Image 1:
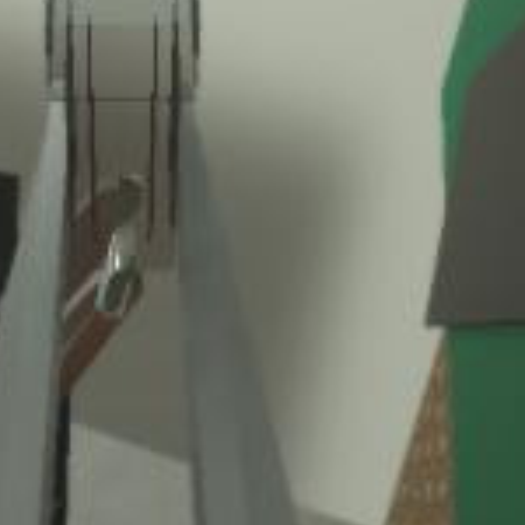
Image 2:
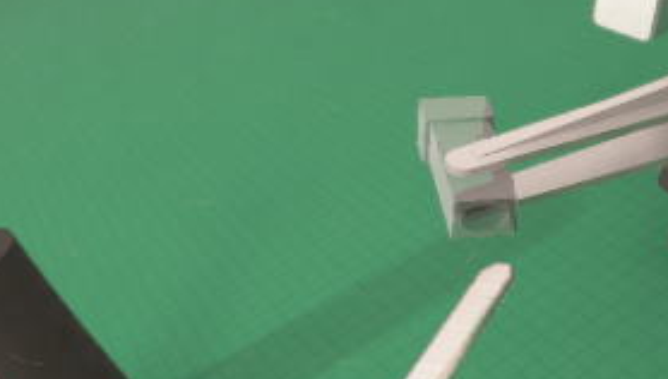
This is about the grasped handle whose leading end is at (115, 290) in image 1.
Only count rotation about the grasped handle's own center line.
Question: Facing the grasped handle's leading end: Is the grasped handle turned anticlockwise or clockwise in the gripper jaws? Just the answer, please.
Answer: Clockwise

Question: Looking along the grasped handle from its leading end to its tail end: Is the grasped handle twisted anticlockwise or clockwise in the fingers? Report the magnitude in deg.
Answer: Clockwise, 17.5°

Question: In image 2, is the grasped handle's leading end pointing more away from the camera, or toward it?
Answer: Away

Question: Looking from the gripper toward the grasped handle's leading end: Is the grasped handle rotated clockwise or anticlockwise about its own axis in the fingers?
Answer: Anticlockwise

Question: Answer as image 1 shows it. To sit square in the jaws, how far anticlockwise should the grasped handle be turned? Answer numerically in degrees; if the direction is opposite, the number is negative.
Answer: 17.5
